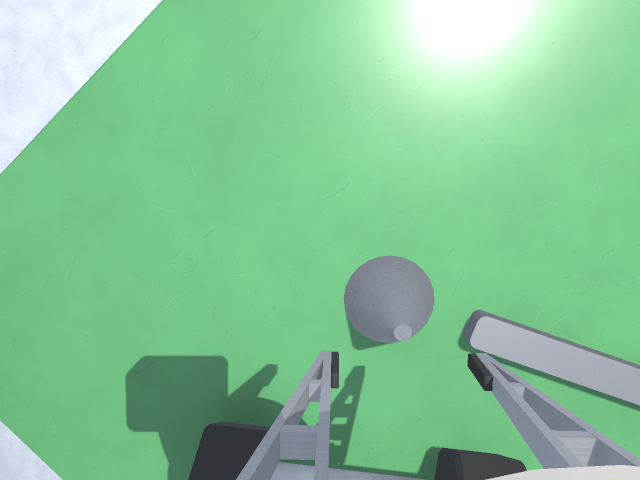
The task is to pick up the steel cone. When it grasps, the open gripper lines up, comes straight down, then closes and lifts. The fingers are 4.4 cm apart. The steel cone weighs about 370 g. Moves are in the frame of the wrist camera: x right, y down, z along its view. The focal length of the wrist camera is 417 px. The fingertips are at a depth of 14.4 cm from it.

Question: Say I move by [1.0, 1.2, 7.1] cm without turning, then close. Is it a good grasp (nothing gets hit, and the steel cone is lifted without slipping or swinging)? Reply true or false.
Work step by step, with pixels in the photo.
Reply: Open fingertips: [352, 341] and [438, 342]
Their height above the table: 3.5 cm
Way in: clear.
The fingers overlap it by 0.6 cm from their tips.
They meet a corner or a slope.
That's too steep for friction to hold.
Answer: false

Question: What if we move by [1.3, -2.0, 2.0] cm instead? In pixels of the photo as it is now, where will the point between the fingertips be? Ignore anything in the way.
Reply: [425, 293]

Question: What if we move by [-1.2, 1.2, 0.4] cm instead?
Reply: [366, 389]

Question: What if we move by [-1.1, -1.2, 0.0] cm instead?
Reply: [369, 323]

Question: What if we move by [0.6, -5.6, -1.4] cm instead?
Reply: [430, 191]
